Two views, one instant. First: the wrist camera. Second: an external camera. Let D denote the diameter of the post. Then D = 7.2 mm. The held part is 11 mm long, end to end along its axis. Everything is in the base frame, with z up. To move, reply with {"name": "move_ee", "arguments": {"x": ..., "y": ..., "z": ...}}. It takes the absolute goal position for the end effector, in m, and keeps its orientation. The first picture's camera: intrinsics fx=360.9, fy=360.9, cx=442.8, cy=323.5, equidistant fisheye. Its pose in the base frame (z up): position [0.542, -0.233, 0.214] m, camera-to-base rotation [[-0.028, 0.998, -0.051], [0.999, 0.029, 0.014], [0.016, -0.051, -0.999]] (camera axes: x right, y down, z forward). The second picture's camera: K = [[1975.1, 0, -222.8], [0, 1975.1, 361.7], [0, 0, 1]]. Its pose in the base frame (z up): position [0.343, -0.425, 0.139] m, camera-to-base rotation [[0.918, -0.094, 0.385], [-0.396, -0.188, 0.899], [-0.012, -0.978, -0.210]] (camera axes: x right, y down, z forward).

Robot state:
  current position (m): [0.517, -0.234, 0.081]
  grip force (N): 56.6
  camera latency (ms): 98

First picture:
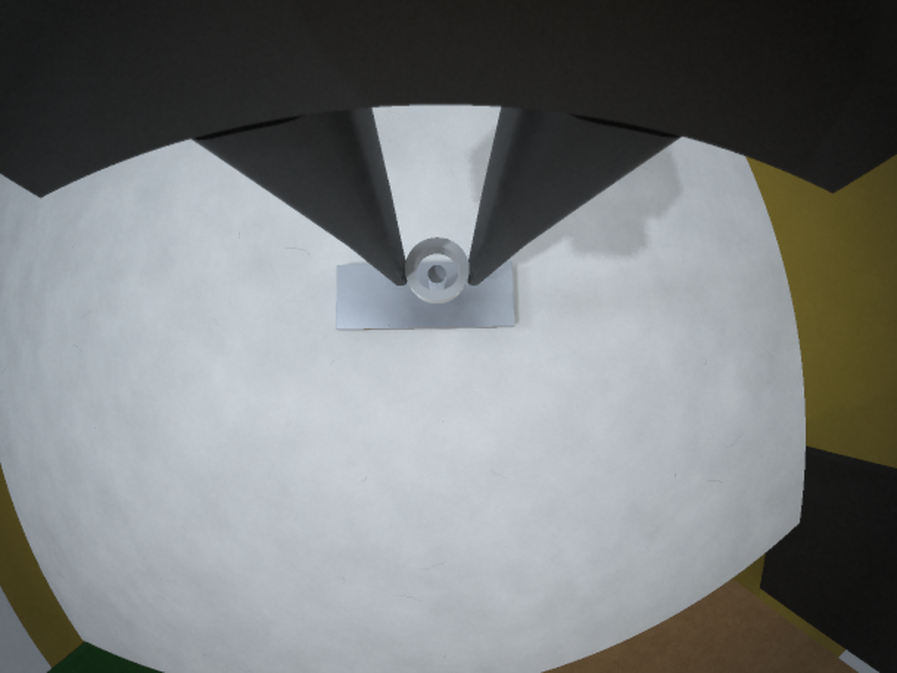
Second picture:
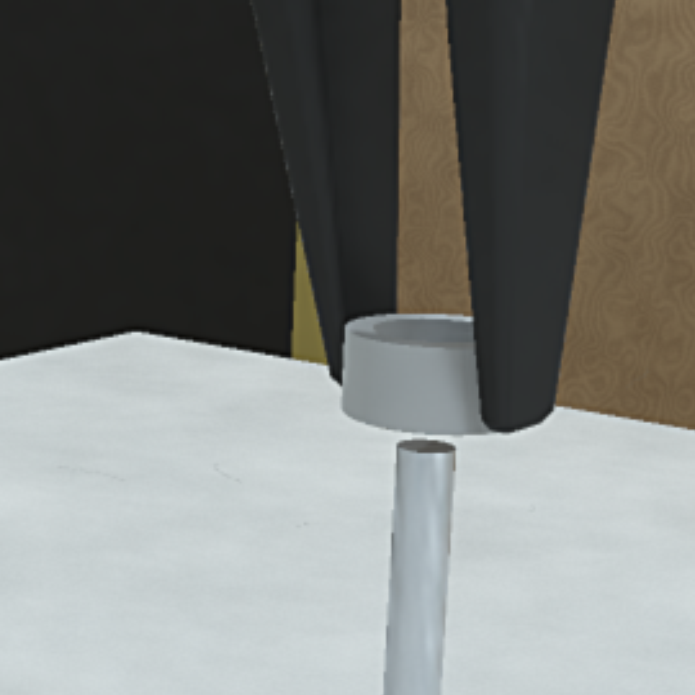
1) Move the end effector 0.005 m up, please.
{"name": "move_ee", "arguments": {"x": 0.517, "y": -0.234, "z": 0.086}}
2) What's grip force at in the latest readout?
56.6 N
